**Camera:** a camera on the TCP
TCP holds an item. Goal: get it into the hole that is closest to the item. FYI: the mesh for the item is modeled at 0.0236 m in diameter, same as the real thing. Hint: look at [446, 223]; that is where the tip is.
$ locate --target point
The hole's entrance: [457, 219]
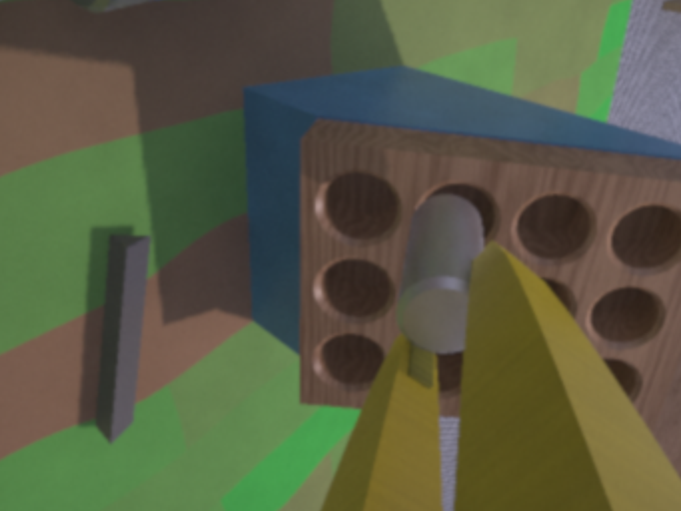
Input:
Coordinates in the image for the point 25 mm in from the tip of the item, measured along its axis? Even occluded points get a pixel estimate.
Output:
[444, 263]
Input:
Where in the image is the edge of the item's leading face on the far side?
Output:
[446, 248]
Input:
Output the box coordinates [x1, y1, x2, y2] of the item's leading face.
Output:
[417, 197, 475, 248]
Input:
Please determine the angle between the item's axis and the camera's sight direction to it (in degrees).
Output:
28.1
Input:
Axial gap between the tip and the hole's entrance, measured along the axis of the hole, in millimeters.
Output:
8 mm
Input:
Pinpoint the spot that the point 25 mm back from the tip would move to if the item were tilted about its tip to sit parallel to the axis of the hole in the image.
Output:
[444, 263]
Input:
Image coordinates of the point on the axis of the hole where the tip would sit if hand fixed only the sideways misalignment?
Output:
[457, 231]
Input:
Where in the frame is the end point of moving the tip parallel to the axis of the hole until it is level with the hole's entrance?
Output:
[446, 212]
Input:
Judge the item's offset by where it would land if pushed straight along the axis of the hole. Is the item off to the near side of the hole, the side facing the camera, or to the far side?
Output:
near
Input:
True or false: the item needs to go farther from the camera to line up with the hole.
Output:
True
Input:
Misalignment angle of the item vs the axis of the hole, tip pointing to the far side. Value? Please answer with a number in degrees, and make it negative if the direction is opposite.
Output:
0.0
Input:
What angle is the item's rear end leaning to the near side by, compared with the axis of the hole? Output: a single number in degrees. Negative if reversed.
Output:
0.0
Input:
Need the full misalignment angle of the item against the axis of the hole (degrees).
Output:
0.0
